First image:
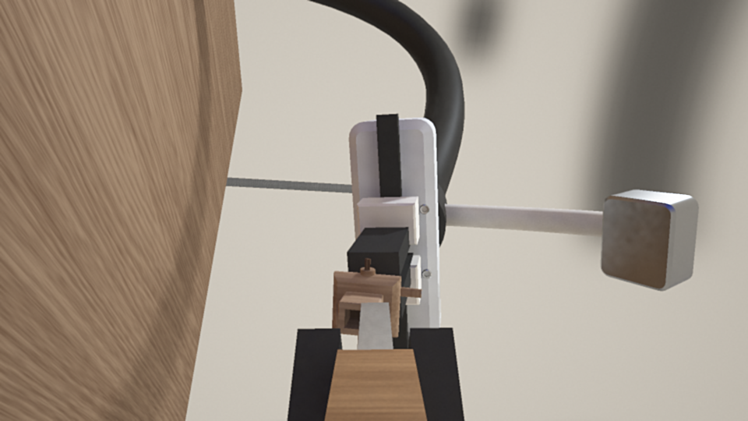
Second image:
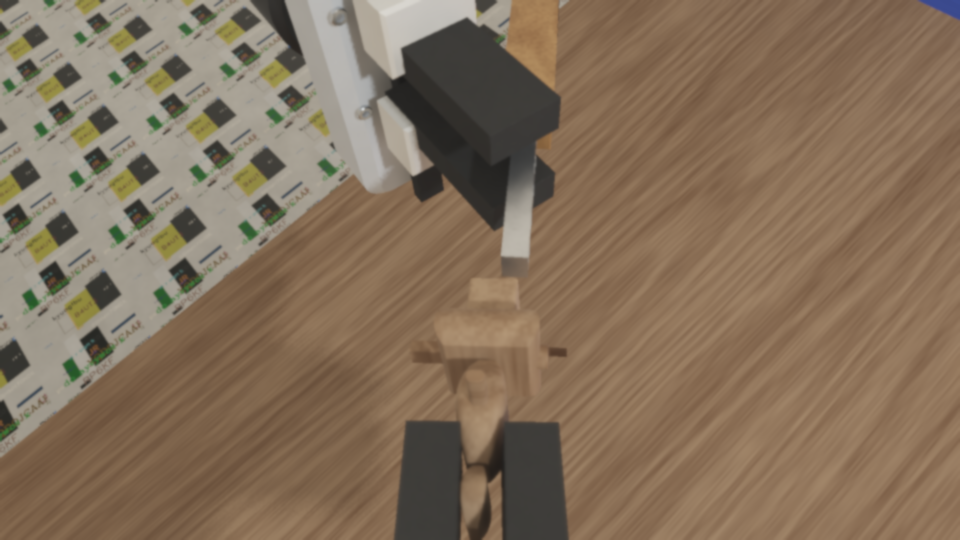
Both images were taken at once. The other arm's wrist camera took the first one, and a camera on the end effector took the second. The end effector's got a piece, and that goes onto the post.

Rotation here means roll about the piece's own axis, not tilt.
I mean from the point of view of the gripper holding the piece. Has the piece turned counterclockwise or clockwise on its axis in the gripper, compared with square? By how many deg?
5.0 degrees counterclockwise
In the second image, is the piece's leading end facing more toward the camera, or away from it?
away
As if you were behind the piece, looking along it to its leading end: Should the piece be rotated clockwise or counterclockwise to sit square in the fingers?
clockwise
